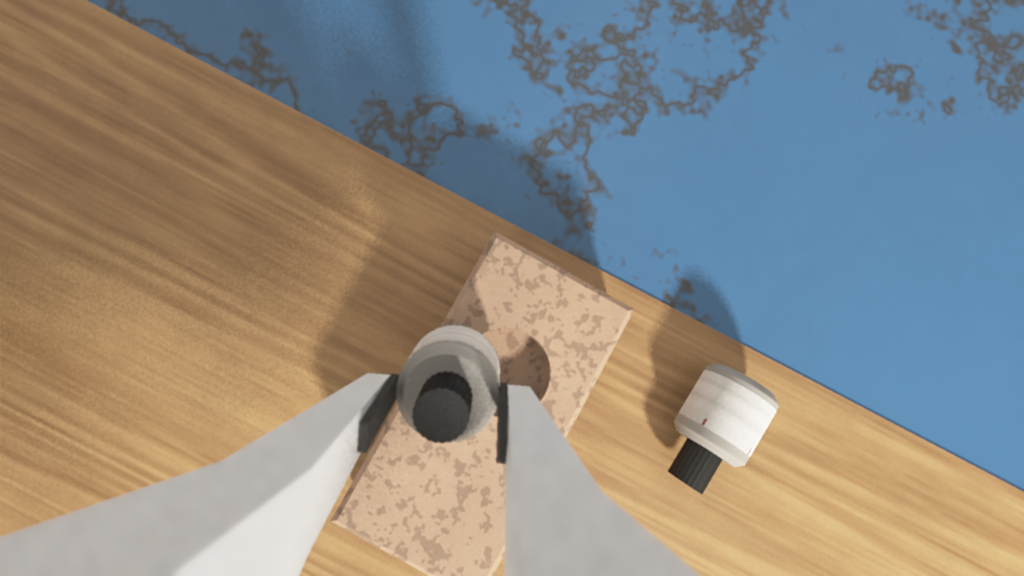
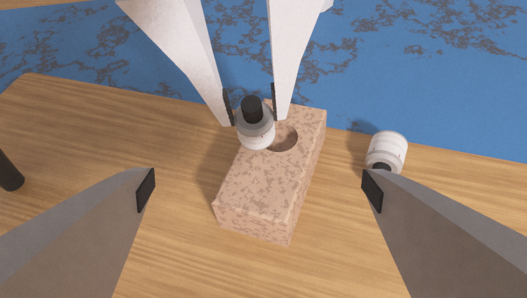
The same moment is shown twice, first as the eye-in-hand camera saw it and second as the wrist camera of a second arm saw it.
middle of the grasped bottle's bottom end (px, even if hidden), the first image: [455, 366]
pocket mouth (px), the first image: [506, 372]
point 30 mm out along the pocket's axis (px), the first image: [511, 382]
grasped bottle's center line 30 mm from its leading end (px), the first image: [443, 405]
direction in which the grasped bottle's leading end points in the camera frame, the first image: [-0.01, -0.13, 0.99]
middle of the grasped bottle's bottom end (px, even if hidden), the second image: [257, 135]
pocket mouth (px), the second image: [278, 137]
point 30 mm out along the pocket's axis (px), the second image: [276, 102]
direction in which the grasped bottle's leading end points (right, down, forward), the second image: [0.07, 0.44, 0.89]
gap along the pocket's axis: 3.1 mm
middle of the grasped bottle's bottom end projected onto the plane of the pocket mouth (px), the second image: [257, 138]
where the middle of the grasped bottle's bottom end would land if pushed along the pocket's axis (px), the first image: [456, 365]

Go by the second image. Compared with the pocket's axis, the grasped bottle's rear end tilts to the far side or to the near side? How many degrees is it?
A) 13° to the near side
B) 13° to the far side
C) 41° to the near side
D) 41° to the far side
A

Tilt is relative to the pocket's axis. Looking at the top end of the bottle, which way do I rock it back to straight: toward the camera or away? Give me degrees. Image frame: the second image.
Away from the camera, 13°

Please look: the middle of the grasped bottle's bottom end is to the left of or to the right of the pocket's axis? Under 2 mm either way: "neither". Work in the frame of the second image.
left

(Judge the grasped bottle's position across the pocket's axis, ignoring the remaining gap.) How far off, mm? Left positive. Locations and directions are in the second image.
13.5 mm
